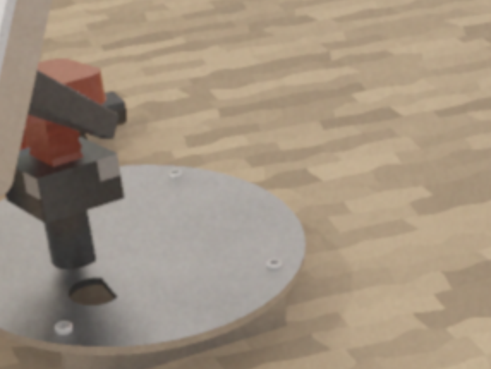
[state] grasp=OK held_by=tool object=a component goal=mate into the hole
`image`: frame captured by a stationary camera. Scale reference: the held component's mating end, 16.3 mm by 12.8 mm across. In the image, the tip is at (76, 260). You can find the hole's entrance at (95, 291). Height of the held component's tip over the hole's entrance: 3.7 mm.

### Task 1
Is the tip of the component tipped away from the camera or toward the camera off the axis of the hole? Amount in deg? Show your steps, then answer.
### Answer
Tip at (76, 260)
30 mm back along its center line: (59, 174)
If it were straight, that would be at (66, 179)
The difference has a component of 7.3 px away from the camera
At about 1.42 px/mm, that's 7.3 / 1.42 = 5.1 mm
Its back end leans asin(5.1 / 30) = 10° that way, so its tip points toward the camera
Answer: 10 degrees toward
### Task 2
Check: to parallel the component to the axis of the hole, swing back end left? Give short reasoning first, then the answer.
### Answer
Tip at (76, 260)
30 mm back along its center line: (59, 174)
If it were straight, that would be at (66, 179)
The difference has a component of 6.8 px left
At about 3.13 px/mm, that's 6.8 / 3.13 = 2.2 mm
Its back end leans asin(2.2 / 30) = 4° that way, so its tip points right
Answer: no
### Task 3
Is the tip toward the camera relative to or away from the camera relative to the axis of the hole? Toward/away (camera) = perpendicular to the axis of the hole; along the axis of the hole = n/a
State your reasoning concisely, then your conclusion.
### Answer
Tip at (76, 260), hole at (95, 291)
Gap along the axis ≈ 3.7 mm
Pushed straight in, it lands at (77, 270)
Its miss has a component of 22.9 px away from the camera
Scale that way ≈ 1.59 px/mm
Offset = 22.9 / 1.59 = 14.4 mm
Answer: away
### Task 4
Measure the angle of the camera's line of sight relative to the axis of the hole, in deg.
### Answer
58
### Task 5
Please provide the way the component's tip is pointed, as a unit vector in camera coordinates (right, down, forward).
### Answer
[0.18, 0.91, 0.36]
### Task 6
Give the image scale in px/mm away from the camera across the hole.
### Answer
1.6
